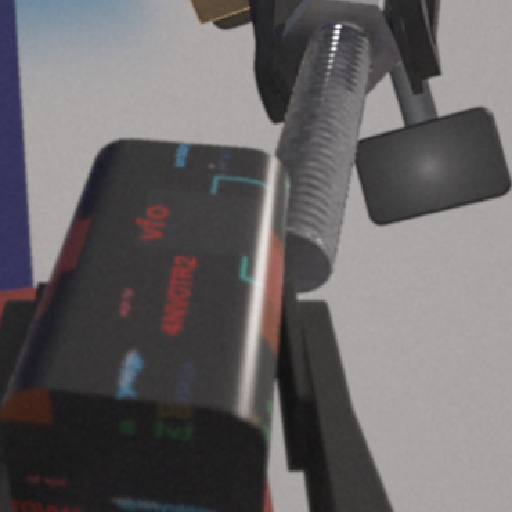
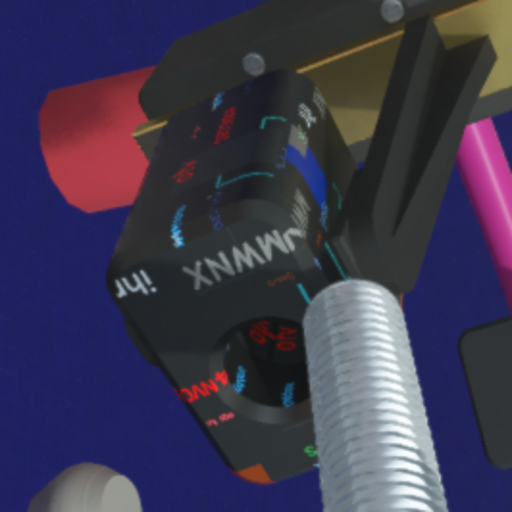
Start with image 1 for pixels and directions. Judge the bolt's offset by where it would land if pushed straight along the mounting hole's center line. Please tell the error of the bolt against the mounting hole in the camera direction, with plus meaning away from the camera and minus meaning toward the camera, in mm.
+3 mm
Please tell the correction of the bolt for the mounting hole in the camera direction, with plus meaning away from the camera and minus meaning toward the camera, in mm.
-3 mm
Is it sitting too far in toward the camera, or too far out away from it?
Too far out away from it
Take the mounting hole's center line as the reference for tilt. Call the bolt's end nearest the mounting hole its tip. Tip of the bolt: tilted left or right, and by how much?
Left by 6°
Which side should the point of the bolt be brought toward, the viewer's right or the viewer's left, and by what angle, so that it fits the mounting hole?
The viewer's right, 6°
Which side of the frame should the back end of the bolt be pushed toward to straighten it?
Left
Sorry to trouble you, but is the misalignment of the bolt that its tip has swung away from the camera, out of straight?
Yes
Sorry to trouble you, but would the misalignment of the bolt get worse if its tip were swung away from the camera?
Yes
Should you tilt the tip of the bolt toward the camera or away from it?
toward
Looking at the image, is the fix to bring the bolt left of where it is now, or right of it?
The fix is to bring it left.
